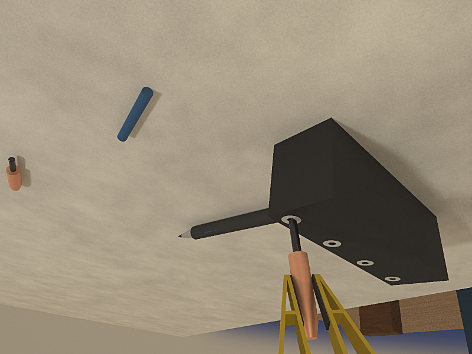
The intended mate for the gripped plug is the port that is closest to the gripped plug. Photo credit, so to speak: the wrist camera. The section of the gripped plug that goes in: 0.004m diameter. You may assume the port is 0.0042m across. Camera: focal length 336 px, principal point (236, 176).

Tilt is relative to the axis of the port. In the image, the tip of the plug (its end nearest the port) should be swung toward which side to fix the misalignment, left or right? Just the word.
right
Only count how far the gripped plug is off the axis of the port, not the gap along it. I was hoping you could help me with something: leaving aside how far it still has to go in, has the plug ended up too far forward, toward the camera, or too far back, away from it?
forward
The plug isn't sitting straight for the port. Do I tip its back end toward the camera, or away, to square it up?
Away
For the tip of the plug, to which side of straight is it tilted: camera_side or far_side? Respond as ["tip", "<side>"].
["tip", "far_side"]
